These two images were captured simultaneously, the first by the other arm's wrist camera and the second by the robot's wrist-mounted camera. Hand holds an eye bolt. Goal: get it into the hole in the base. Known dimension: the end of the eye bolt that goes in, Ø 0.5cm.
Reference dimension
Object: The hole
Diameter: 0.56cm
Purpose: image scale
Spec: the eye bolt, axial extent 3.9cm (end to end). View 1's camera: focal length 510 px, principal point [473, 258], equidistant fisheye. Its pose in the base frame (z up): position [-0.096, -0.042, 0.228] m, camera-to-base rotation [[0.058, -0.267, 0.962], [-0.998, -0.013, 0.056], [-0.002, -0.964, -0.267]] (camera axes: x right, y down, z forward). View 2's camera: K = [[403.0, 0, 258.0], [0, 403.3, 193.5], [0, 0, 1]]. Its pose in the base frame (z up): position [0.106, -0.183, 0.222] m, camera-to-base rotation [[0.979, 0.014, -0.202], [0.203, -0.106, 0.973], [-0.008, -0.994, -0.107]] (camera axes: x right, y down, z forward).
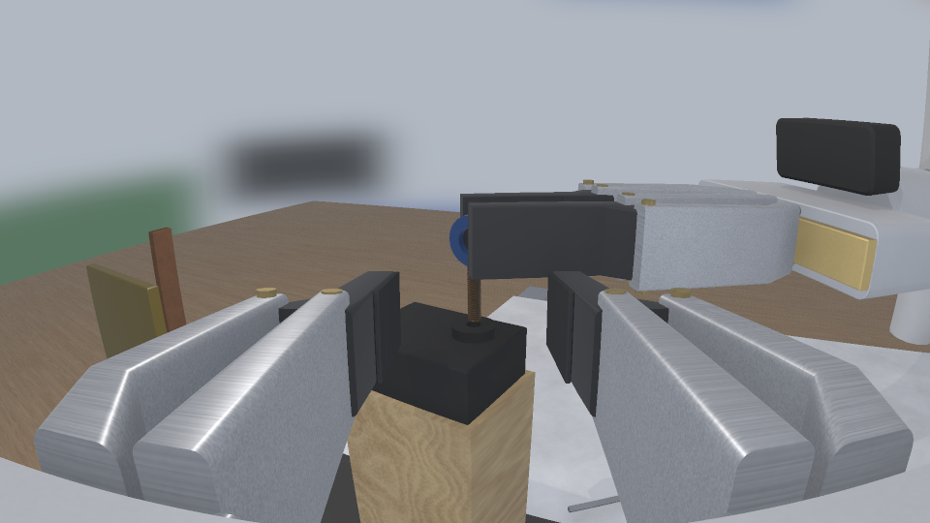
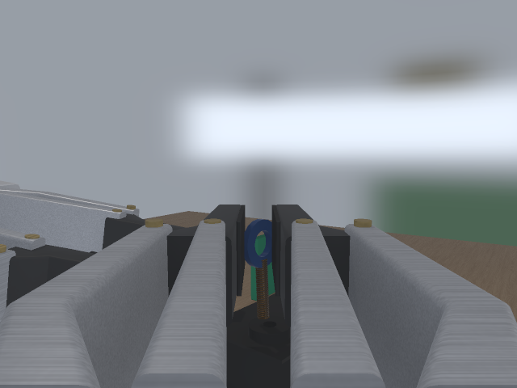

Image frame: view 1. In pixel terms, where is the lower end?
[474, 319]

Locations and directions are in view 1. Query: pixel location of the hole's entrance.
[473, 324]

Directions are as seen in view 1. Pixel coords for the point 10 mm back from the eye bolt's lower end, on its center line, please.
[474, 294]

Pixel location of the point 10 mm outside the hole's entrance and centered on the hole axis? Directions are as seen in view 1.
[473, 299]

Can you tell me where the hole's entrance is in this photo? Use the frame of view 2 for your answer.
[269, 324]

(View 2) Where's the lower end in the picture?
[263, 317]

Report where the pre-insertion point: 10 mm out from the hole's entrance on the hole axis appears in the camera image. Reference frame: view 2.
[269, 299]

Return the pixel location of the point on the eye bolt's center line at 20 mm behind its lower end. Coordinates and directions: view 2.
[261, 267]

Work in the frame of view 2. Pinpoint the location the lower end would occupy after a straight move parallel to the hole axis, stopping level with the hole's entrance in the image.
[263, 324]

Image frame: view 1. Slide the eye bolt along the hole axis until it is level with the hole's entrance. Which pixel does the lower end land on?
[474, 326]

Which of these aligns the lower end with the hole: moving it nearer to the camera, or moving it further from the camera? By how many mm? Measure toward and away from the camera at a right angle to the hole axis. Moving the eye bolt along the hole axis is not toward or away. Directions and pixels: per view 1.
2.4 mm further

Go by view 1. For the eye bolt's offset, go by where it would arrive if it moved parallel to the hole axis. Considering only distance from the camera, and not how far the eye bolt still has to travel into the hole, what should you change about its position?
Move it farther from the camera

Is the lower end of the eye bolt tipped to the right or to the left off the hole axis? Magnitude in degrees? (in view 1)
1° right

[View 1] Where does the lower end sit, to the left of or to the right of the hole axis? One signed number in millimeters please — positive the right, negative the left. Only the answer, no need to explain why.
0.4

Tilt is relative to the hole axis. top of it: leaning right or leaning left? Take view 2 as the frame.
left

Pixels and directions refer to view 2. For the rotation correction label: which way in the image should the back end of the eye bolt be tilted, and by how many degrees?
Right, 2°
